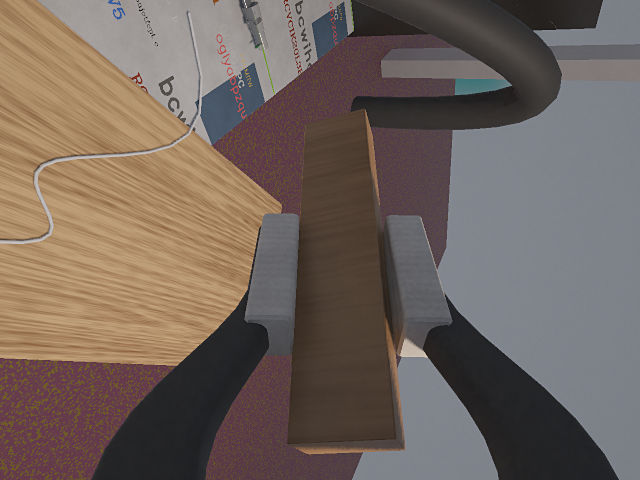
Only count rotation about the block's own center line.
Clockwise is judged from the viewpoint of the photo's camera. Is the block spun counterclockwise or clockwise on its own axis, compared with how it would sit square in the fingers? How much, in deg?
Counterclockwise, 19.0 degrees

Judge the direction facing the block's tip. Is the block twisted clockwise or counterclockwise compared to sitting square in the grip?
Clockwise

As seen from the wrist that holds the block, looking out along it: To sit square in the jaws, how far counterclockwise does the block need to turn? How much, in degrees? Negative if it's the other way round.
-19.0
